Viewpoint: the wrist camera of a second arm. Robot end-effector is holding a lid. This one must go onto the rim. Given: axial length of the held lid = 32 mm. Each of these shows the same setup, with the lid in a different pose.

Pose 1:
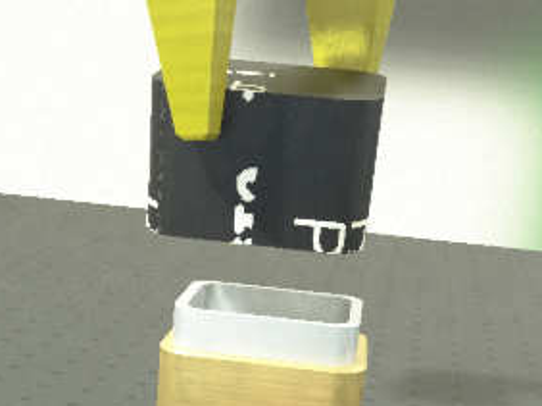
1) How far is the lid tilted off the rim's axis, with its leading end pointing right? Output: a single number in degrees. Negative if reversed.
0

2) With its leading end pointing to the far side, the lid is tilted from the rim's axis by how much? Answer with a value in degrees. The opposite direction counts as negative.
7

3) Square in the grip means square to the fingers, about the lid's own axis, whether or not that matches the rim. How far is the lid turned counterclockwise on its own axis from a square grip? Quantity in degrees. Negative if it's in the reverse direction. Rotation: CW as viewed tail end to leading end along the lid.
31

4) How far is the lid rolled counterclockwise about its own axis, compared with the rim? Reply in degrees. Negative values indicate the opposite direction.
0

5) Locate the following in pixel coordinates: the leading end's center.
(261,220)

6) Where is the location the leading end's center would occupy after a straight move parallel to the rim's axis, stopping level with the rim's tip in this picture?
(254,300)

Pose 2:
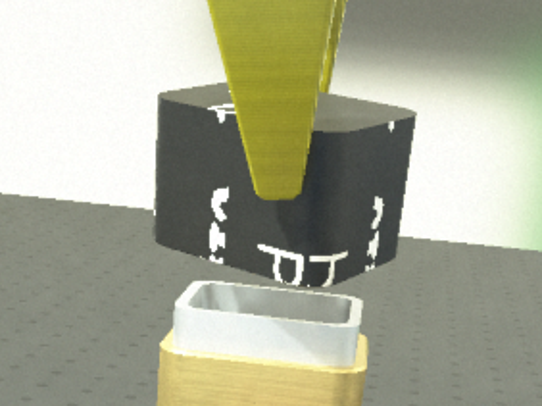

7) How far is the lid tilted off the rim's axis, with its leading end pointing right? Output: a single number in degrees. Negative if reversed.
0

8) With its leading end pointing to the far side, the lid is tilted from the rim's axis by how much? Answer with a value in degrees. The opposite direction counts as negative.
7

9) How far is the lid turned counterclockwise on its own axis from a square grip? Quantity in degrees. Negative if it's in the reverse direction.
-29

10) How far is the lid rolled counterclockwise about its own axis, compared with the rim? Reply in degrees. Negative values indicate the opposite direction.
-29

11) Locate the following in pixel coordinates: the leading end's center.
(274,246)

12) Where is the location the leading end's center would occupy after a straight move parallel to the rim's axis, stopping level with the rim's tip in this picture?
(268,305)

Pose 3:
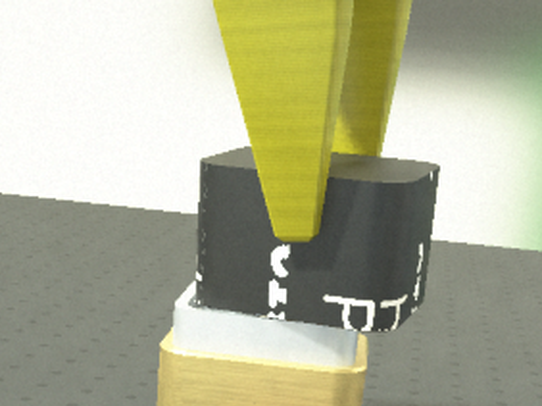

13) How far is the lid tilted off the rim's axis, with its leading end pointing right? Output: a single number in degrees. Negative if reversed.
2

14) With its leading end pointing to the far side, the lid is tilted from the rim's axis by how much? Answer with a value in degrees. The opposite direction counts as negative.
2

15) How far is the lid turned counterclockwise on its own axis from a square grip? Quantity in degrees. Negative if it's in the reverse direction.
0

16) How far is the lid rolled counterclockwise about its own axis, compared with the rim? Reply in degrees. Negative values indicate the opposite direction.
-14

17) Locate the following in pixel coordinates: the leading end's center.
(311,300)

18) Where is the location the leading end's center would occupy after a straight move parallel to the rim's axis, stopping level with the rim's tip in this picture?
(310,305)

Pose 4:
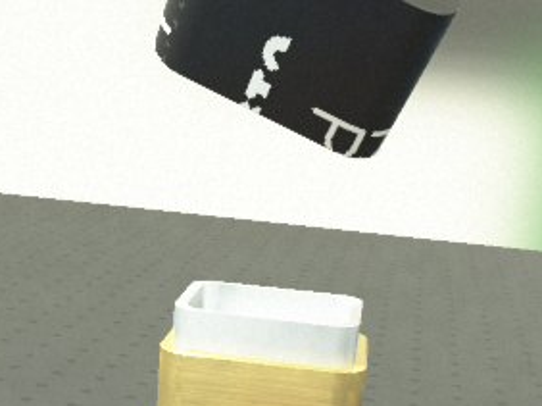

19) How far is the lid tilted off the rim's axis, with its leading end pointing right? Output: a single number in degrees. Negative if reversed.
-17

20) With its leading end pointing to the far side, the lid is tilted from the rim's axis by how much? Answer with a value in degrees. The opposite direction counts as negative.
29

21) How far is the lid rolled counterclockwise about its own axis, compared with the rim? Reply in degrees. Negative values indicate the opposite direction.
-2

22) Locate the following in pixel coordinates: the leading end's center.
(281,67)

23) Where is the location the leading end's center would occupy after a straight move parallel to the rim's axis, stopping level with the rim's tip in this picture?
(258,321)

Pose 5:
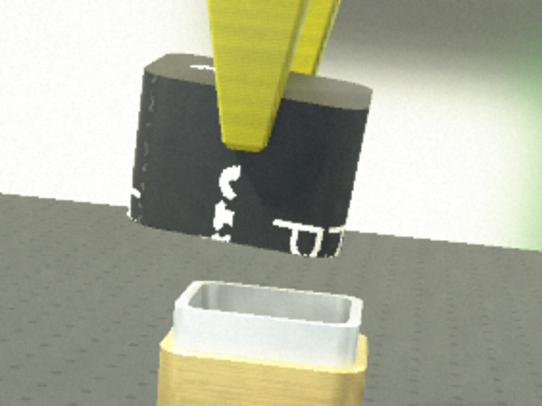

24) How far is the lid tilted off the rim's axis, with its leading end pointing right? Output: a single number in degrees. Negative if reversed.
-4

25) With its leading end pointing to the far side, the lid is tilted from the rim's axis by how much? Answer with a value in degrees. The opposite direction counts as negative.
7

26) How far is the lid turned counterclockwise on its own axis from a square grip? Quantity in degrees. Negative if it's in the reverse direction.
4

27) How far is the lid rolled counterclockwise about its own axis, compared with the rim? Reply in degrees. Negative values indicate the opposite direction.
0

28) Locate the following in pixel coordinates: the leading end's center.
(240,219)

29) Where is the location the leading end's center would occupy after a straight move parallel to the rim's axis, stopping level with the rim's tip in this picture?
(234,295)

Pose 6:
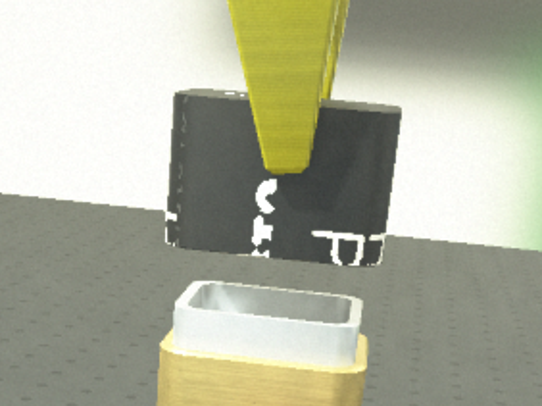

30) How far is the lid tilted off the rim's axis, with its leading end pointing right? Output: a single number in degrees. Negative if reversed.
0

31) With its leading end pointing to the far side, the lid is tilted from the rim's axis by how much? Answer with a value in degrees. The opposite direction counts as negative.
0

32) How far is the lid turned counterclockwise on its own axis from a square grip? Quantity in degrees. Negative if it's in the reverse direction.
0

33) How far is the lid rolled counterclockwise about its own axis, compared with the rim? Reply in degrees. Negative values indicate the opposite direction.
0

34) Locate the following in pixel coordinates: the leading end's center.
(277,243)

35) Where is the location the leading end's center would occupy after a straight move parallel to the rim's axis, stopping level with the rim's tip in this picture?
(271,302)

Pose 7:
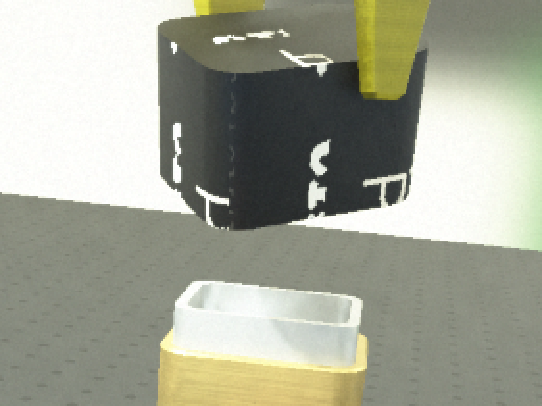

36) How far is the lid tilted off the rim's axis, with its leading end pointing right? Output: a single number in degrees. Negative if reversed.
2

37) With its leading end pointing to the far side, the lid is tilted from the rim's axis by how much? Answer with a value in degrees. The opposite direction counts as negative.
16

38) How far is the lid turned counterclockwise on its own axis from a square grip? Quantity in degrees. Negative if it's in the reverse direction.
-15

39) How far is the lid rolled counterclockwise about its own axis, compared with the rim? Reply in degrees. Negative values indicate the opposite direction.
32

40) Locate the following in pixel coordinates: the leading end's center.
(282,183)

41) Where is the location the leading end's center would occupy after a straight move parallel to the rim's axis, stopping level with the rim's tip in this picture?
(270,308)

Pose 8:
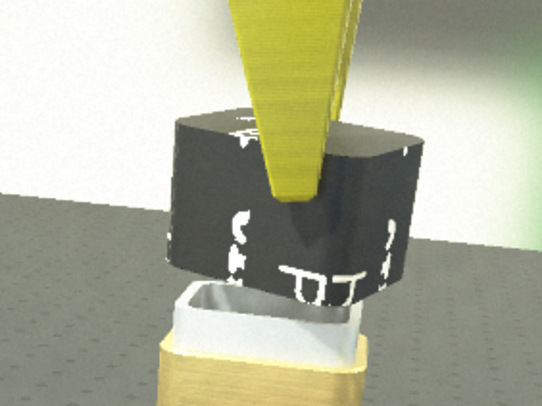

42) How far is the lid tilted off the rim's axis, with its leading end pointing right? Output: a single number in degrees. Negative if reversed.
-1

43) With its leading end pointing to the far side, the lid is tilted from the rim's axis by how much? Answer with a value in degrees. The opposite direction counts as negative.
5

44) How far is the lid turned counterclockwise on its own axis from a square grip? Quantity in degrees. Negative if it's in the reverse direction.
-24

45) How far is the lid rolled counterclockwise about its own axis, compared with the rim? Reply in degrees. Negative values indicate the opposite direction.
-24

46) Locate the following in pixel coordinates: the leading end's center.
(285,268)

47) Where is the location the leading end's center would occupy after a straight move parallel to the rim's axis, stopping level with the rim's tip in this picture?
(281,301)
